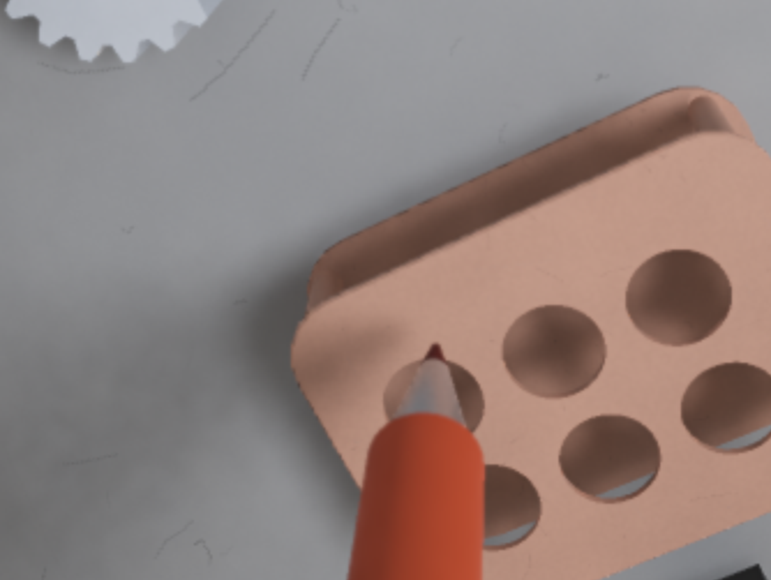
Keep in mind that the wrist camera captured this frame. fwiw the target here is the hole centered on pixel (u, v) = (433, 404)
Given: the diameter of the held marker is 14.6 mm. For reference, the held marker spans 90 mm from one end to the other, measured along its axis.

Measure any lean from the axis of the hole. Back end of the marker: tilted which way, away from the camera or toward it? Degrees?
Away from the camera, 3°
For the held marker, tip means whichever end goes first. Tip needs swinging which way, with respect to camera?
Away from the camera.
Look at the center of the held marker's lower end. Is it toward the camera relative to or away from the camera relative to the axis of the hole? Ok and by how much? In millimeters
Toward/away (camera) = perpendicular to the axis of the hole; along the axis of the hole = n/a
Toward, 15.1 mm
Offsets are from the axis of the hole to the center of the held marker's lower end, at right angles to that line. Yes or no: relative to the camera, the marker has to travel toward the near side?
No
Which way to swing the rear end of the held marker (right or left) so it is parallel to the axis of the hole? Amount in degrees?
Right, 1°
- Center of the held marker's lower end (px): (435, 347)
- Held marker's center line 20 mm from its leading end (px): (429, 422)
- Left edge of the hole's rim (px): (382, 401)
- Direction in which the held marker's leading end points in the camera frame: [0.07, -0.36, 0.93]
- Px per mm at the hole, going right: 6.5
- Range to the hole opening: 21.4 cm
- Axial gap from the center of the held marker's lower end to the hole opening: 10.7 mm
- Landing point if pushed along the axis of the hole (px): (437, 315)
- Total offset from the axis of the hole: 15.1 mm
